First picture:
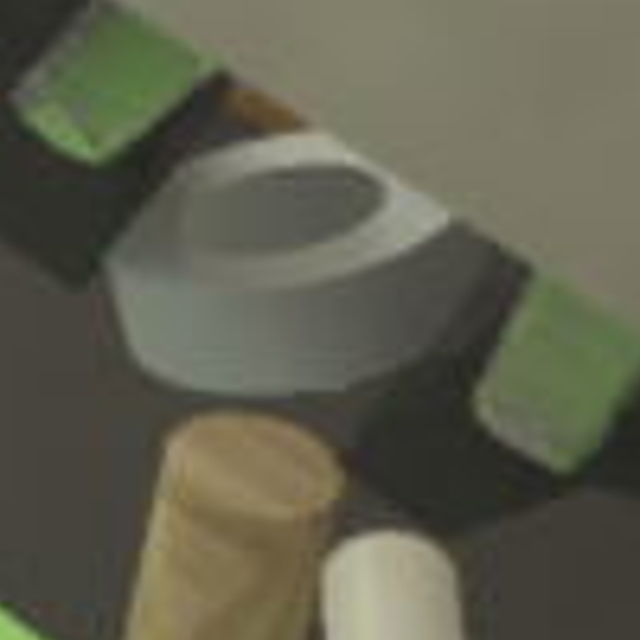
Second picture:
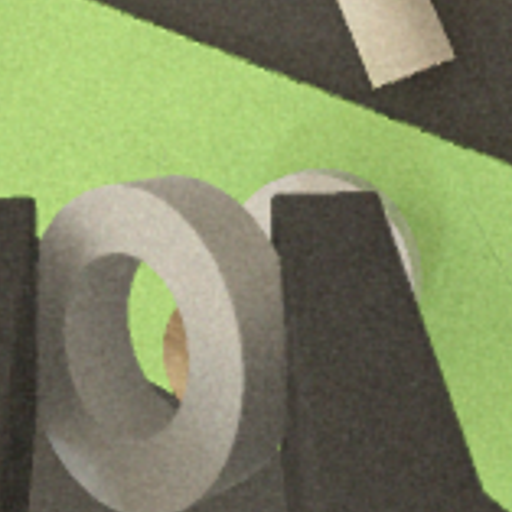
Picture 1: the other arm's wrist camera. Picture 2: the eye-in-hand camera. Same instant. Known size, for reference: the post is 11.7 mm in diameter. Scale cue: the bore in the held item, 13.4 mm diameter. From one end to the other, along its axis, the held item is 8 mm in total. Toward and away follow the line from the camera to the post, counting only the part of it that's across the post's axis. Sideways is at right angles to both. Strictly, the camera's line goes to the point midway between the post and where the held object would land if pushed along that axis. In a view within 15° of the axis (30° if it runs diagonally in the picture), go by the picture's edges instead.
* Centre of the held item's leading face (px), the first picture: (305, 310)
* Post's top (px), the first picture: (253, 464)
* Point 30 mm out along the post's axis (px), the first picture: (339, 96)
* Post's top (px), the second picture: (223, 354)
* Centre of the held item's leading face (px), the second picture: (187, 324)
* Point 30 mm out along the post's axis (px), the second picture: (102, 456)
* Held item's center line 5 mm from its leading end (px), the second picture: (148, 336)
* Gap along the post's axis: 10.6 mm
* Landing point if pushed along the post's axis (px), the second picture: (222, 300)
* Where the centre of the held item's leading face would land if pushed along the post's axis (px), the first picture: (276, 432)
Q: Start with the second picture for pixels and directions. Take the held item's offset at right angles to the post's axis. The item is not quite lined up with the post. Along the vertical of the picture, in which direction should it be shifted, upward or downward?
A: Downward
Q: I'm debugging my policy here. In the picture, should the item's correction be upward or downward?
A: Downward
